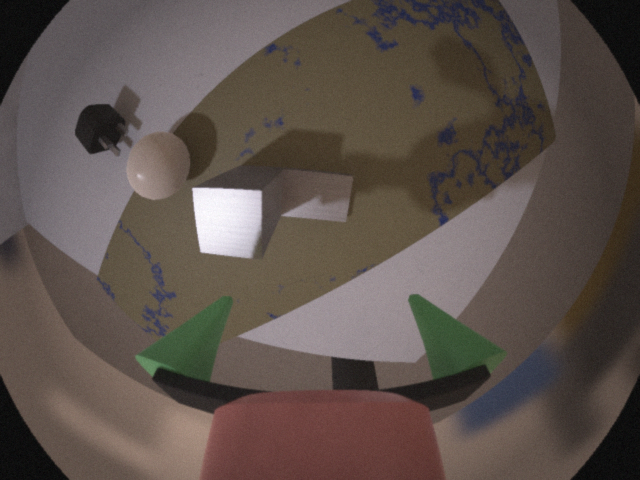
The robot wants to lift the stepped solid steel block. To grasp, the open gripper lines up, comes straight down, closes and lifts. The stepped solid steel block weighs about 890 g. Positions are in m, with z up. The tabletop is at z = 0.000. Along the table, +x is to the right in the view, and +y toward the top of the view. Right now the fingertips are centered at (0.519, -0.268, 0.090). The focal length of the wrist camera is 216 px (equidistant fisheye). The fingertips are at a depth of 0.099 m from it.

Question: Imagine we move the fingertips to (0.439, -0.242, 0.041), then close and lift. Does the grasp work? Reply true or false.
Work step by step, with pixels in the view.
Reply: Open fingertips: (157, 219) and (263, 213)
Their height above the table: 0.041 m
Way in: a finger hits the stepped solid steel block at (252, 231).
Answer: false
